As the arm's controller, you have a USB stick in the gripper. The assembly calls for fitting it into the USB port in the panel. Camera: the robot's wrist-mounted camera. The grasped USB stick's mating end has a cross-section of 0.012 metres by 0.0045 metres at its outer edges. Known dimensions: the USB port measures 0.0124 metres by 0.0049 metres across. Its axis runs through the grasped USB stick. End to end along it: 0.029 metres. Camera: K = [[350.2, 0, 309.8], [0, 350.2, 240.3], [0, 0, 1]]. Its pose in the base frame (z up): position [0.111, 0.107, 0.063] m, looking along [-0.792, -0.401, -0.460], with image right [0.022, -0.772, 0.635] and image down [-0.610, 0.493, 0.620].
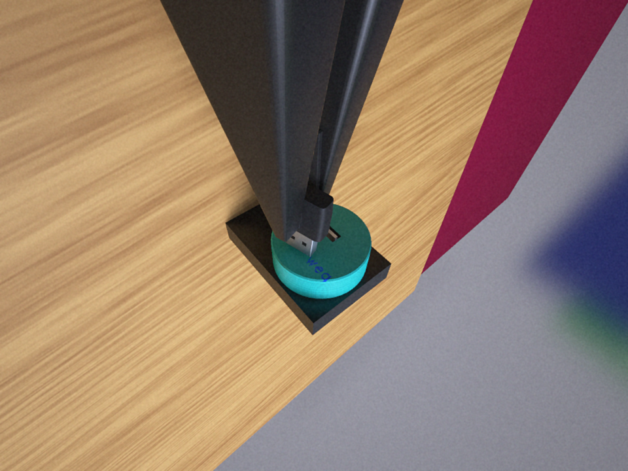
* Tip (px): (300, 246)
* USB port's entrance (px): (327, 230)
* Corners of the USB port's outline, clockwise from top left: (313, 224), (321, 218), (341, 236), (332, 242)
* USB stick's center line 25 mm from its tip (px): (306, 200)
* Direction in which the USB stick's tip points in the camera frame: [-0.10, 0.63, 0.77]
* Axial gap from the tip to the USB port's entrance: 1.4 mm
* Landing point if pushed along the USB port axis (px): (300, 248)
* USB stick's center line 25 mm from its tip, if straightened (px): (300, 202)
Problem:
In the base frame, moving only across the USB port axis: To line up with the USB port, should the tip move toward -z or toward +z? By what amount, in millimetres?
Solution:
-z, 0.5 mm
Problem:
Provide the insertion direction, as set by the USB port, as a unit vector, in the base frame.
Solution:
[-1.00, 0.00, 0.00]
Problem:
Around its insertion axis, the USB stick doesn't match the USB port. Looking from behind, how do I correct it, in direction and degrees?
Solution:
Clockwise by 17.0°
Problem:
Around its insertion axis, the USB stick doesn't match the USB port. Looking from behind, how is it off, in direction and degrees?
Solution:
Counter-clockwise by 17.0°
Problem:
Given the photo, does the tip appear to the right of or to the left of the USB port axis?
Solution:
Left
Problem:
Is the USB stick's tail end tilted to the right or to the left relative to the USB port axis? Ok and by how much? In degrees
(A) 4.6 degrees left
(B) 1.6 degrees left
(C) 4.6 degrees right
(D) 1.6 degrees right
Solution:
C
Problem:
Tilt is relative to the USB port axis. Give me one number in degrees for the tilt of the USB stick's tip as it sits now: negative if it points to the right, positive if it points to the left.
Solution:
+4.6°
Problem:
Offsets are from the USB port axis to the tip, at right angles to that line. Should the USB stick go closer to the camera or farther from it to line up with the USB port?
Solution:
Farther
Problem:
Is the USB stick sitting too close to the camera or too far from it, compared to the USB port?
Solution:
Too close
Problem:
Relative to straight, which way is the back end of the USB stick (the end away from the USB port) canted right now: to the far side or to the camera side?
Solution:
Far side
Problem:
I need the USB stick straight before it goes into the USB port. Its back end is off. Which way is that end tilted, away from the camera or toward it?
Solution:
Away from the camera.
